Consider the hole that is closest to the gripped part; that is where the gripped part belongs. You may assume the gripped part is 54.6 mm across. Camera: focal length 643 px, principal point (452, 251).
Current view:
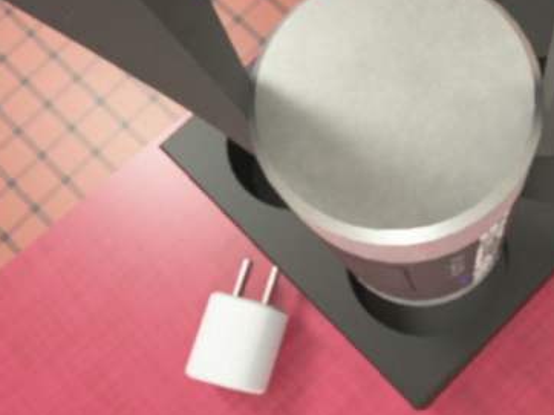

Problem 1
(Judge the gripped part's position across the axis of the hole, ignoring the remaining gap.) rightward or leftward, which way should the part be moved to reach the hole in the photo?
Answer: leftward
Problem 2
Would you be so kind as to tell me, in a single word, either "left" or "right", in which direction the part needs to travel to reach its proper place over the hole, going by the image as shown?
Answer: left
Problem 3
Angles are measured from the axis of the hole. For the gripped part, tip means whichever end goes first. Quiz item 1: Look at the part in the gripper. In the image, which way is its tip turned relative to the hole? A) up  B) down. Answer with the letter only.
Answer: A
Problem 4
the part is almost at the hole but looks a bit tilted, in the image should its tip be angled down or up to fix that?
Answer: its tip should be angled down.
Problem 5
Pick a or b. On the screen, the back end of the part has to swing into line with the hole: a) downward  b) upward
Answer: b
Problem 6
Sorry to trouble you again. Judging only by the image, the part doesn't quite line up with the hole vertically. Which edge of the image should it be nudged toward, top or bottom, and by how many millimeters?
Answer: Bottom, 4 mm
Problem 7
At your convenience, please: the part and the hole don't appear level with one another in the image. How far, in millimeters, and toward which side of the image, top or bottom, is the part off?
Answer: Toward the top, 4 mm
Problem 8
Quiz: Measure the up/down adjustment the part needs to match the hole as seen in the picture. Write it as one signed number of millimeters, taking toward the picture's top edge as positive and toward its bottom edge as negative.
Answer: -4 mm
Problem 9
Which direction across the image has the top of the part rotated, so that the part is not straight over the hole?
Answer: Right
